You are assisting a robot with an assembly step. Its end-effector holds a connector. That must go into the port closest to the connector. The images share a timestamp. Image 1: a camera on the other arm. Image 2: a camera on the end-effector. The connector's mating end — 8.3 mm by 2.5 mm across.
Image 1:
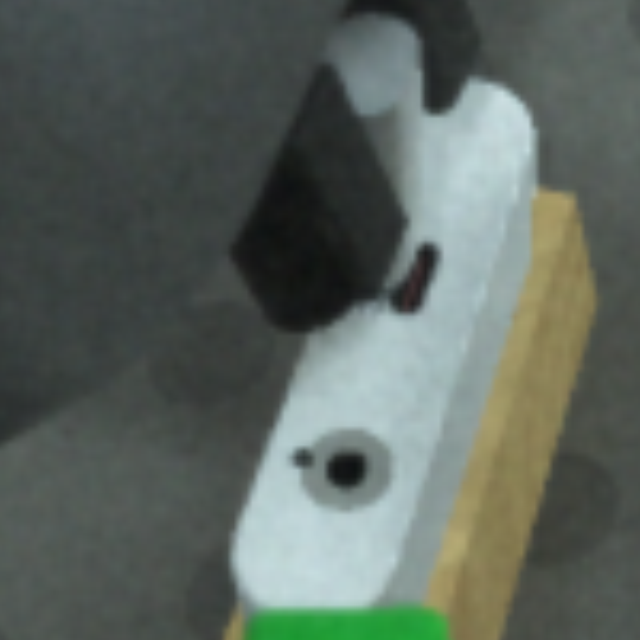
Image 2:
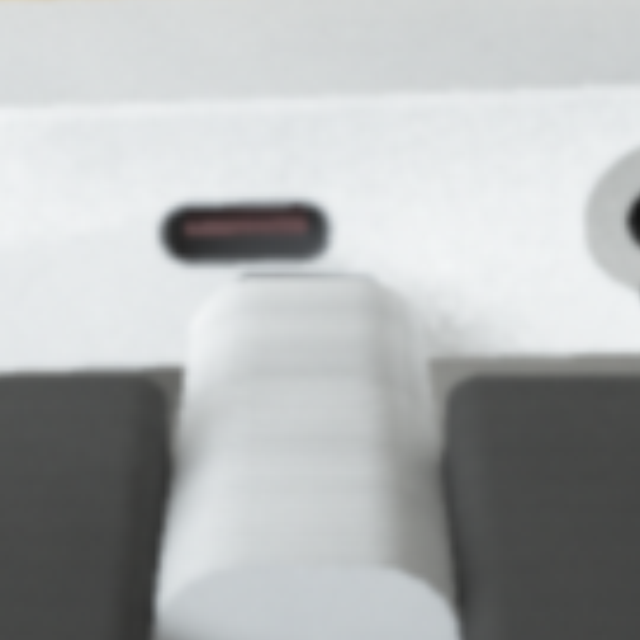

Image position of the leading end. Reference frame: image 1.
(379, 284)
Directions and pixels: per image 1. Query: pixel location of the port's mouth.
(413, 278)
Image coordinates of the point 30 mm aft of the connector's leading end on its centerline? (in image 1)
(367, 99)
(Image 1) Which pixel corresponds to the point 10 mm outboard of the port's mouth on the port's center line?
(410, 221)
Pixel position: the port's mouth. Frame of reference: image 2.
(245, 232)
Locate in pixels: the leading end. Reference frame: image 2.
(308, 292)
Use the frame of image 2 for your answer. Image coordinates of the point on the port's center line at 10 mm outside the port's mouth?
(240, 308)
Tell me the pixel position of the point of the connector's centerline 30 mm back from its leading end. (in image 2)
(306, 585)
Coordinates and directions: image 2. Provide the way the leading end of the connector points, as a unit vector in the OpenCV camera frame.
[0.00, -0.50, 0.87]
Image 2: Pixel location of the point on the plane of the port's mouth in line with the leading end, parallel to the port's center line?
(308, 272)
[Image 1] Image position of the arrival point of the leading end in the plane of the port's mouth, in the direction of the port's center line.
(380, 299)
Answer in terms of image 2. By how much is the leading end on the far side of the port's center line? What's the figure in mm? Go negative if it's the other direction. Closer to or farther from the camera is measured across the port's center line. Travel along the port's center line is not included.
2.2
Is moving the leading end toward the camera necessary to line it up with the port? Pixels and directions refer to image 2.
yes
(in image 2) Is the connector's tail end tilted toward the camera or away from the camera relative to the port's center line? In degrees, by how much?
toward, 1 deg
